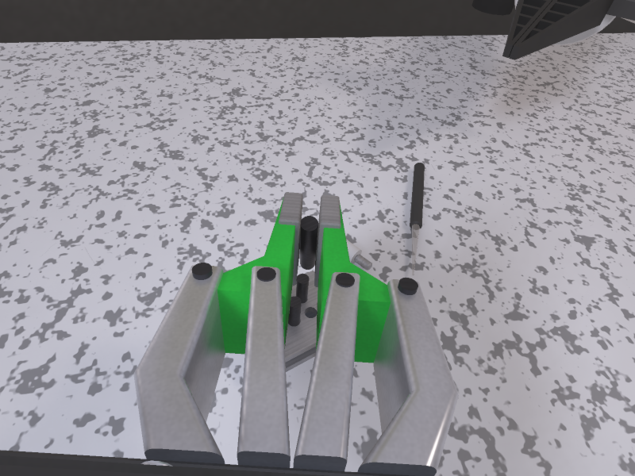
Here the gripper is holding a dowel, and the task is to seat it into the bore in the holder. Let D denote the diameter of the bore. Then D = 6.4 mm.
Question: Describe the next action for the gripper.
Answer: Swing the dowel's rear end 12° to the far side, pivoting on its lower end. Shift the dowel 3.5 mm right and 3.5 mm to the far side. Then slide it straight in.
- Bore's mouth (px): [310, 312]
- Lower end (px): [307, 263]
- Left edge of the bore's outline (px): [304, 312]
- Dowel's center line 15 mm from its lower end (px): [308, 244]
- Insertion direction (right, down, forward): [-0.07, 0.67, 0.74]
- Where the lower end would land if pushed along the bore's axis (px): [303, 318]
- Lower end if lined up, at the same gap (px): [316, 257]
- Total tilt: 12°
